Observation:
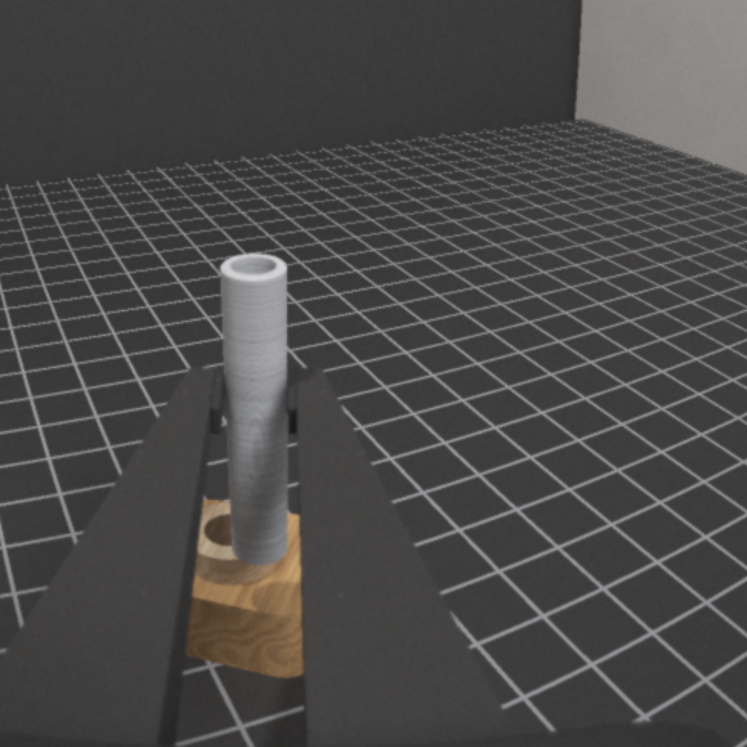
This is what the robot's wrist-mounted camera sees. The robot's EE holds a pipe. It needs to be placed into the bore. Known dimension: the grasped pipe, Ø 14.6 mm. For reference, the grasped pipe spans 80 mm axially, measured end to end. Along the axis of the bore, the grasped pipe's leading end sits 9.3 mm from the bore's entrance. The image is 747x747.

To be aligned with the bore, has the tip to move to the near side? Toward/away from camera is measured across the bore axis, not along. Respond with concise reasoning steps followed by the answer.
Tip at [259, 547], bore at [229, 529]
Gap along the axis ≈ 9.3 mm
Pushed straight in, it lands at [260, 572]
Its miss has a component of 43.7 px to the near side
Scale that way ≈ 2.32 px/mm
Offset = 43.7 / 2.32 = 18.8 mm
Answer: No
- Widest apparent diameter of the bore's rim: 52 px
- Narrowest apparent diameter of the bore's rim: 32 px
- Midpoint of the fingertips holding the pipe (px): [256, 378]
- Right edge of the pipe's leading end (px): [287, 546]
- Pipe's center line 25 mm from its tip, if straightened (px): [257, 471]
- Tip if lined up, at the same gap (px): [228, 504]
